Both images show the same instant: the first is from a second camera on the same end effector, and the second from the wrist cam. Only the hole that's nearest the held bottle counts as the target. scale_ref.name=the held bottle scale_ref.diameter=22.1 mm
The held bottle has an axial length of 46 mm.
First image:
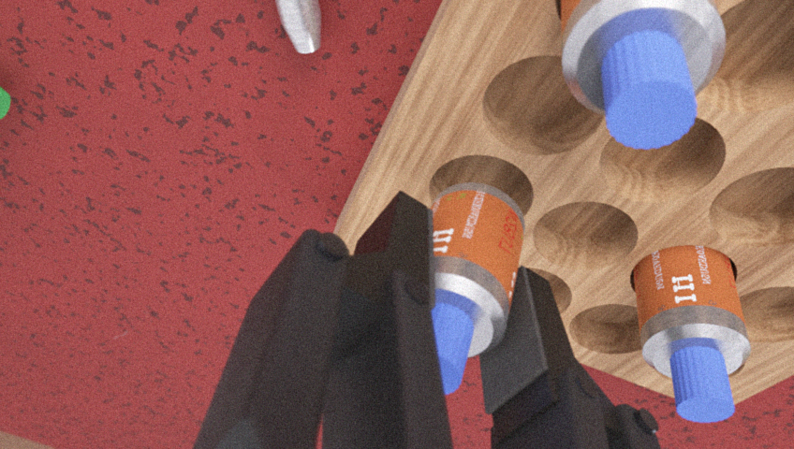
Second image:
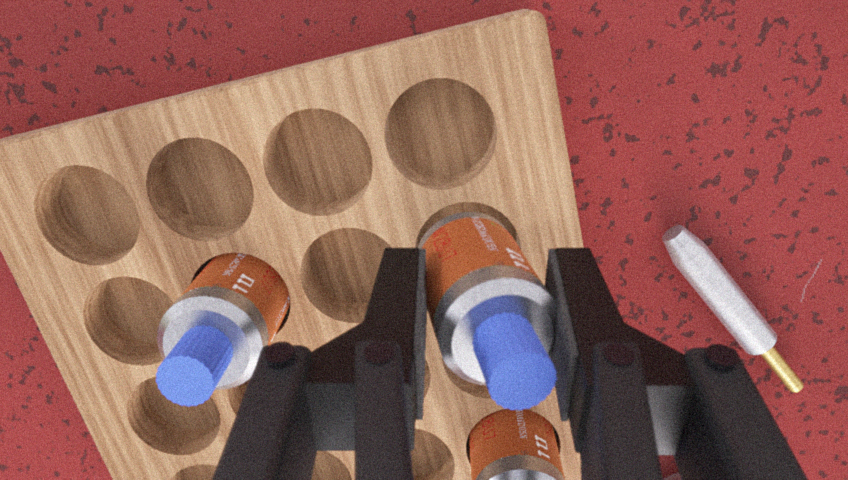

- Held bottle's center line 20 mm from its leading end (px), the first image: [460, 275]
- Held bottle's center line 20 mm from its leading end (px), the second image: [484, 299]
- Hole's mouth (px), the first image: [480, 194]
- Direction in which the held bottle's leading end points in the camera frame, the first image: [0.28, -0.59, 0.76]
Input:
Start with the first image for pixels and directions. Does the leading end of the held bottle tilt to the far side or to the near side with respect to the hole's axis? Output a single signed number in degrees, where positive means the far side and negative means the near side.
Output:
+9
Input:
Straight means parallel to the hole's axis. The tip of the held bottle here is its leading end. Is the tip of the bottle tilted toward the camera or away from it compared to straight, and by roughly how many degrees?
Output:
Away from the camera, 9°
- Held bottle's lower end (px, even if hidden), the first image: [477, 218]
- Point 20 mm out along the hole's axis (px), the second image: [470, 288]
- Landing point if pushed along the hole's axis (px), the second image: [462, 245]
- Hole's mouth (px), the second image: [467, 252]
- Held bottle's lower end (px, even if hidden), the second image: [463, 254]
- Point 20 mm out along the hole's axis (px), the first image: [472, 260]
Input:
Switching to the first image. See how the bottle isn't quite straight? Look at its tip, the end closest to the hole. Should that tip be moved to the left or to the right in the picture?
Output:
Left
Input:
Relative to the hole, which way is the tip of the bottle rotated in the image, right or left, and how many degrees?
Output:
Right, 6 degrees
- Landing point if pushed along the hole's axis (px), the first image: [479, 201]
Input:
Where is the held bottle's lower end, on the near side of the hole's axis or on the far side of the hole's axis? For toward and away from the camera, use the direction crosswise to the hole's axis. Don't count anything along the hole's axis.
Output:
Far side
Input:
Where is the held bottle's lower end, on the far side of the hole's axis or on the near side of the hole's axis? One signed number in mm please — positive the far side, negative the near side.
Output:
+2.0
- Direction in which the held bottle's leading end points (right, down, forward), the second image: [-0.15, -0.41, 0.90]
